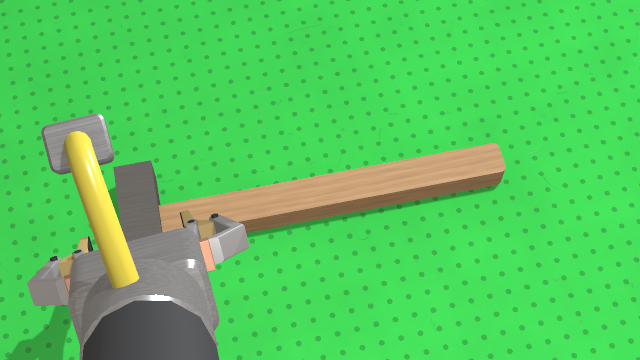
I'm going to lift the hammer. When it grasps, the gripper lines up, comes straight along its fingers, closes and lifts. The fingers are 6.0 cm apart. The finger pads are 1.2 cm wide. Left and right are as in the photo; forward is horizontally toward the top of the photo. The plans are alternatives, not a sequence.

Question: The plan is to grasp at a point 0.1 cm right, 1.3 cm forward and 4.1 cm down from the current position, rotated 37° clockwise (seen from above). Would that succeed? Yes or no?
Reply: Yes

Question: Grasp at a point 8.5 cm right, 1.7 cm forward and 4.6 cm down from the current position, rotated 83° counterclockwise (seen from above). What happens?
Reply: A finger hits the hammer on the way in.

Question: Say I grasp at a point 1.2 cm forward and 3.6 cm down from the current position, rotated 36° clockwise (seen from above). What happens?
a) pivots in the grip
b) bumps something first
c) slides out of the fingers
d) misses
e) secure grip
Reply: e

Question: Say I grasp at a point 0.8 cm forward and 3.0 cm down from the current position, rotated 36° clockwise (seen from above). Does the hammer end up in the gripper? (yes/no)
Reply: yes

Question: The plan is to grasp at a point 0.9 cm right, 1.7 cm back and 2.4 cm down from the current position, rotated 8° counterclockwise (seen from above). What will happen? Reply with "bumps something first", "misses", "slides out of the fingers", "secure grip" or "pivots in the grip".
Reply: pivots in the grip

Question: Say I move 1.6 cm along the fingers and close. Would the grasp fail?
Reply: Yes

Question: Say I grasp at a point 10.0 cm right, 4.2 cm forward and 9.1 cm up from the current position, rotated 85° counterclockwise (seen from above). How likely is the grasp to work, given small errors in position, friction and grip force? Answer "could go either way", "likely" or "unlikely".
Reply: unlikely
